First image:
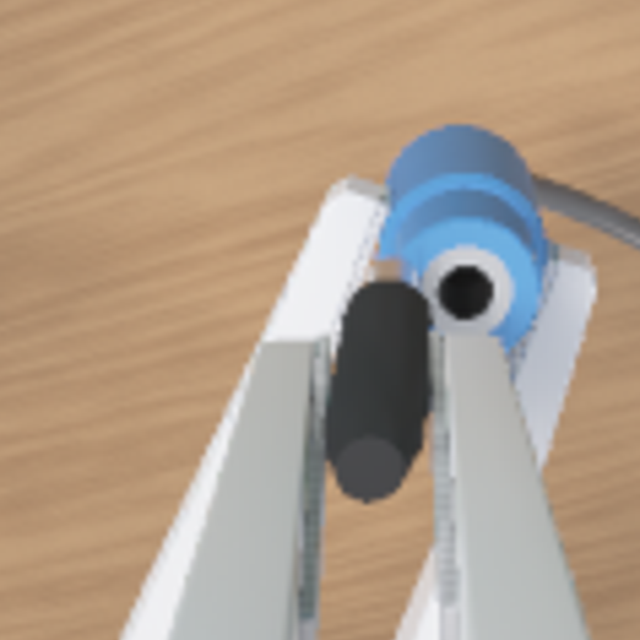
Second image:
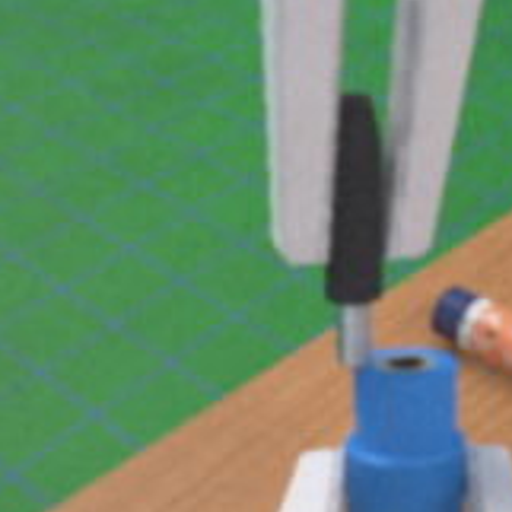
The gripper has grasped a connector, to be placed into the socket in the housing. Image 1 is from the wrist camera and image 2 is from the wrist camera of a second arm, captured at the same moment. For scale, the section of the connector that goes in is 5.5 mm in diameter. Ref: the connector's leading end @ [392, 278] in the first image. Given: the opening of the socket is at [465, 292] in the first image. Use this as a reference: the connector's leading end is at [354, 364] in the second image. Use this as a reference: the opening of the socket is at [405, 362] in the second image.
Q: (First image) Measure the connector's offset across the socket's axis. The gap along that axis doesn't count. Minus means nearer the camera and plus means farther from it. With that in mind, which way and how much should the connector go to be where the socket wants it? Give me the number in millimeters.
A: +1.8 mm
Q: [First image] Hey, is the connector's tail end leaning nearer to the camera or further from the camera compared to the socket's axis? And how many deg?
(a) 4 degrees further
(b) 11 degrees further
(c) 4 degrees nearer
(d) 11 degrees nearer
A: a
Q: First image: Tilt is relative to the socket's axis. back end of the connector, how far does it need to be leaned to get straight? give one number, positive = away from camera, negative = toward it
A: -4°
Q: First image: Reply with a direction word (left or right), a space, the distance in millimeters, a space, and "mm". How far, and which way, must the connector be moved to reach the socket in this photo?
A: right 7.6 mm
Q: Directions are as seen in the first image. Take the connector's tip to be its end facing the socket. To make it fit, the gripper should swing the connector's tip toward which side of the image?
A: Left
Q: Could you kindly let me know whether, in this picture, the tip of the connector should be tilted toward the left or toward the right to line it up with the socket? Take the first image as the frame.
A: The tip should be tilted toward the left.
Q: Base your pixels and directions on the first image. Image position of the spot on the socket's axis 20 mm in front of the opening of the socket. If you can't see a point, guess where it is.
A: [470, 360]
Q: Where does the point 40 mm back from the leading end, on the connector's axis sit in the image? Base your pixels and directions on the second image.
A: [351, 105]
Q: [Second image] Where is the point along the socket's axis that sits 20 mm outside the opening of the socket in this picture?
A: [405, 236]
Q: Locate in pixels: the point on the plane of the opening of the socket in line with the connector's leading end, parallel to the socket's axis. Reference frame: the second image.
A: [354, 365]
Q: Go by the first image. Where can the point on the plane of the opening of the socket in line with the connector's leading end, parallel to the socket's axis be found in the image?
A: [392, 278]
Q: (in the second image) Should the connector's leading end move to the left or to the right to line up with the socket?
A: Right
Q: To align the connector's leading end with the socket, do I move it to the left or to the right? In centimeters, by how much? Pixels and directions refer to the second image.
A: Right, 0.78 cm
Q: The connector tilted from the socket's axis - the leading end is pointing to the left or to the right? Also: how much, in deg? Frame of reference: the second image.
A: 0 degrees
